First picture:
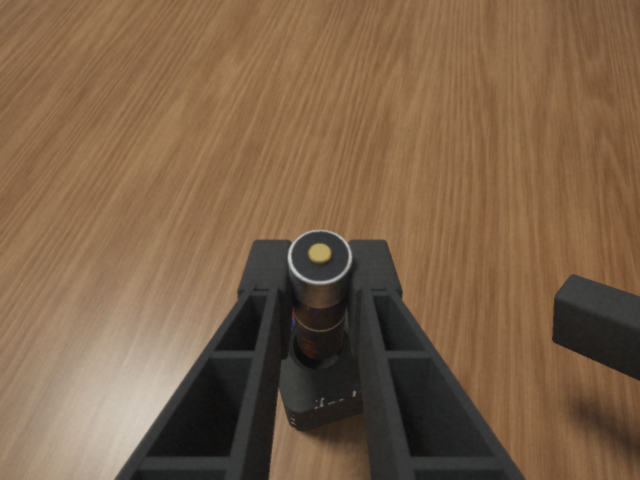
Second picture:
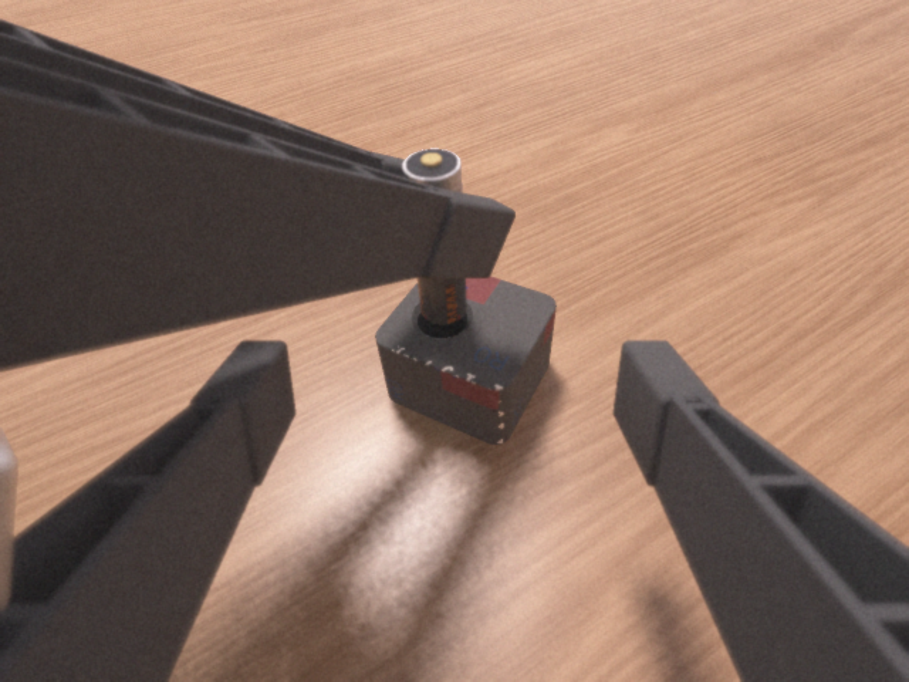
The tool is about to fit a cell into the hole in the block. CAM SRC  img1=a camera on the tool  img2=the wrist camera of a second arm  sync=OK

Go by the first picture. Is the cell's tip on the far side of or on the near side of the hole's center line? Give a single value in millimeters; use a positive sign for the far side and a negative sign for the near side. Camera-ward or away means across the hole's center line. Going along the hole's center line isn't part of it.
0
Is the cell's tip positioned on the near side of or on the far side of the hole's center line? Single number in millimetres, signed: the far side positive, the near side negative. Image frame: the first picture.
0
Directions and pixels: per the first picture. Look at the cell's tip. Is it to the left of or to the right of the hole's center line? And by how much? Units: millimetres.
right, 1 mm
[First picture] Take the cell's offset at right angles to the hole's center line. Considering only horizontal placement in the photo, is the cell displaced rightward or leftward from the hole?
It's displaced rightward.
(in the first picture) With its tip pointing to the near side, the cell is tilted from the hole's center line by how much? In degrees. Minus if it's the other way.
0
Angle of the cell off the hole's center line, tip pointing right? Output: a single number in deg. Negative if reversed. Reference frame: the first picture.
0
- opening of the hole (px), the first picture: x=318, y=342
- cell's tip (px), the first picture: x=320, y=337
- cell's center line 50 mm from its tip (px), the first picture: x=319, y=255
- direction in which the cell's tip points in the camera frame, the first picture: [0.00, 0.54, 0.84]
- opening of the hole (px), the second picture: x=442, y=315
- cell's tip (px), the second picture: x=444, y=308
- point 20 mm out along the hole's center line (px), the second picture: x=437, y=267
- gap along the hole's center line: 3 mm
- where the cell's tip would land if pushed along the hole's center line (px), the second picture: x=444, y=316
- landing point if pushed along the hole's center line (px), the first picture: x=320, y=341
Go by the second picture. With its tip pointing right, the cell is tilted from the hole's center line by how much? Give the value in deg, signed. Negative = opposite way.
0
